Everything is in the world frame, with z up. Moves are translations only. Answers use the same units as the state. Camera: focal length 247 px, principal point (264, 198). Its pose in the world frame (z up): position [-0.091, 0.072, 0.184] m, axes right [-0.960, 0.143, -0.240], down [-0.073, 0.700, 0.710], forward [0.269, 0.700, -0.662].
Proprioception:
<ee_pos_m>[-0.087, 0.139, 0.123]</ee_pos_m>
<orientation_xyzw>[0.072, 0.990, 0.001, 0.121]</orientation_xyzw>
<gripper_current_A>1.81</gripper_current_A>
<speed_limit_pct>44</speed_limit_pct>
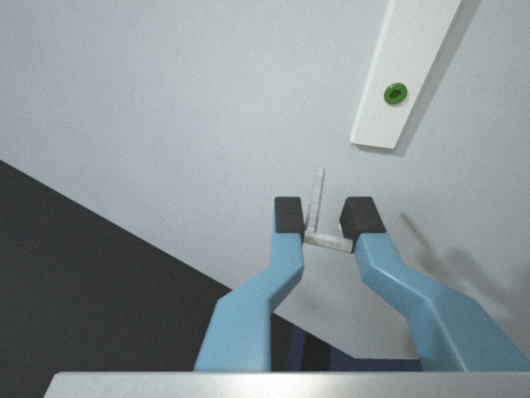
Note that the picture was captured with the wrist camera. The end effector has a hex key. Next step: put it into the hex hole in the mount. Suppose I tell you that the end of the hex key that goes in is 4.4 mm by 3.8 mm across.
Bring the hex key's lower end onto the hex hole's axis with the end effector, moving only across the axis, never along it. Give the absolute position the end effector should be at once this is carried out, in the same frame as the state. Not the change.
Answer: [-0.118, 0.125, 0.123]
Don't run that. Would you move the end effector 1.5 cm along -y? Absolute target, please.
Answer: [-0.087, 0.124, 0.123]
